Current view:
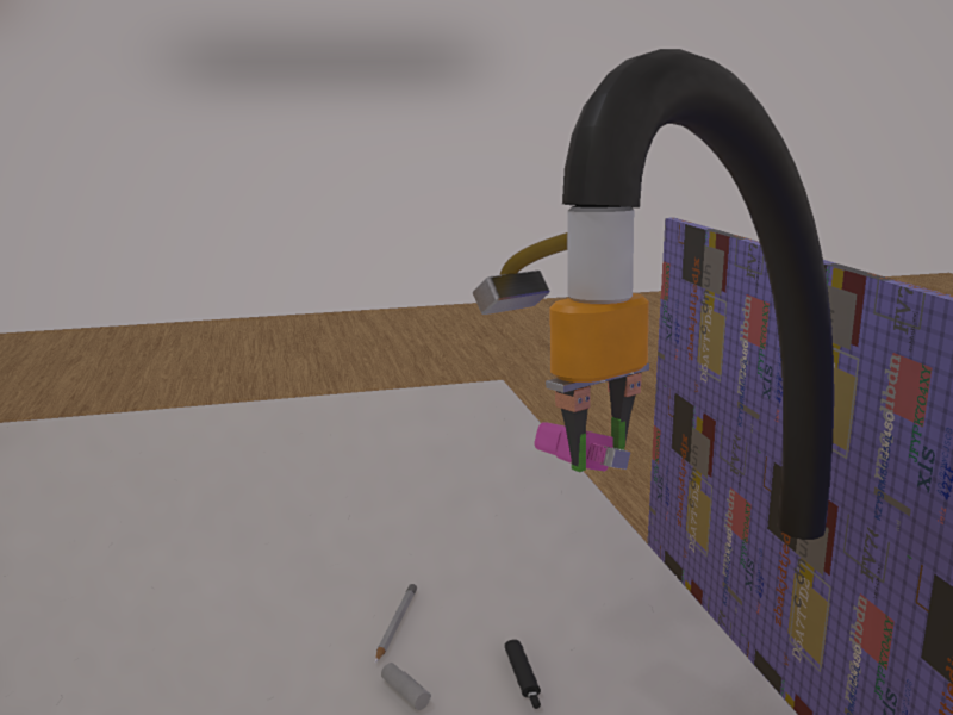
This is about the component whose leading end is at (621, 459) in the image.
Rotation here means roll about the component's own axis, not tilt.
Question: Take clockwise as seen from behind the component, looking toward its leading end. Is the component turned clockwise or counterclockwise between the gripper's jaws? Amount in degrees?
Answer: 20° counterclockwise

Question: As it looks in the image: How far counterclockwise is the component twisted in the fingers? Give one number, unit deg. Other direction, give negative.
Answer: -20

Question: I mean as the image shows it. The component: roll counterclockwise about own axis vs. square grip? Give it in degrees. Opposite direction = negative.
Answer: -20

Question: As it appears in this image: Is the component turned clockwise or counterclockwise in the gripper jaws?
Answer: clockwise
